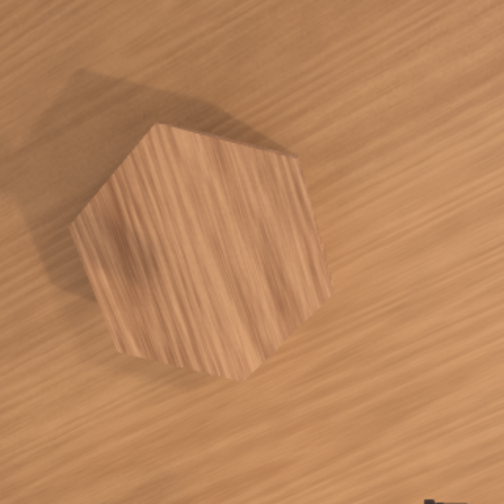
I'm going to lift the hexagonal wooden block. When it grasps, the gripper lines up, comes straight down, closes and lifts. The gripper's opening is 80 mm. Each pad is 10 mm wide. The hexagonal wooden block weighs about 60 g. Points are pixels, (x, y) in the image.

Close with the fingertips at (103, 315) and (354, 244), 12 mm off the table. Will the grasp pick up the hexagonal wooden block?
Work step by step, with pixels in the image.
Way in: clear.
The fingers overlap it by 17 mm from their tips.
Width at the pads: 62 mm
Once gripped, the pads press on it head-on.
Weight: about 60 g
Center of mass: (211, 251), 10 mm horizontally from the middle of where it's gripped
The pads can hold that.
Answer: Yes.
